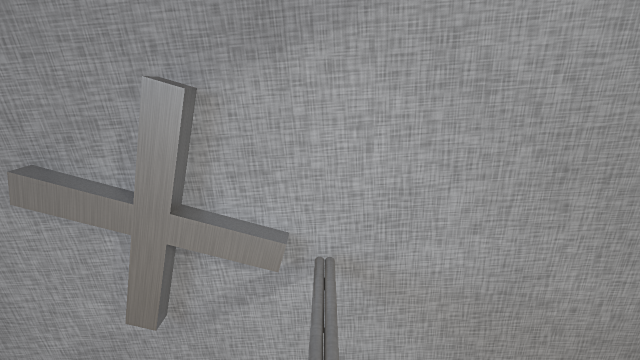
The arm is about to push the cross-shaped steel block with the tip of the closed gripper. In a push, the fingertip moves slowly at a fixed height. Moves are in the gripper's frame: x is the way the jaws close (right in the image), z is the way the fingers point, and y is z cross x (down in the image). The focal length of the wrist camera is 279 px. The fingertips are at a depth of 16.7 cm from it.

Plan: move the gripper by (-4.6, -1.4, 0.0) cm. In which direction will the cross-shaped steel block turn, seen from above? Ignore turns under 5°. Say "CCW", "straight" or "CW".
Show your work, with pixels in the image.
The push goes from (324, 264) to (246, 242).
In the image, it goes mostly left.
The center of mass is at (157, 219).
The push's line passes through the center of mass.
Pushing left, through the center of mass, slides it with almost no turn.
Answer: straight

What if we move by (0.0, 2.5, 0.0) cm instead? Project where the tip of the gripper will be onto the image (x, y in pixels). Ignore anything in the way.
(324, 298)
